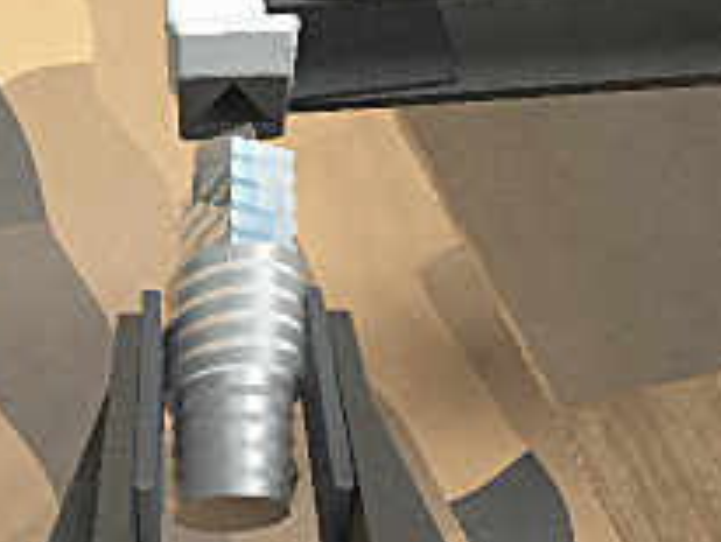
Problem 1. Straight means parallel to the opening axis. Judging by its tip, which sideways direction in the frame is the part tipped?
Right
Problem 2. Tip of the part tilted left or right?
Right
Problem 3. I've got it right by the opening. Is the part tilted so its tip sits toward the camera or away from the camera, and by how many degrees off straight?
Tip away from the camera, 3°
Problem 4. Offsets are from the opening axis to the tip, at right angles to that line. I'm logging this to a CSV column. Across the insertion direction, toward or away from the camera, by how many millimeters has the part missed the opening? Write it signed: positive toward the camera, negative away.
1.9
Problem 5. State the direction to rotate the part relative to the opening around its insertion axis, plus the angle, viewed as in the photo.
counterclockwise, 23°
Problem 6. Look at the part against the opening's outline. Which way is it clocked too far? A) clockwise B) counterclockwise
A
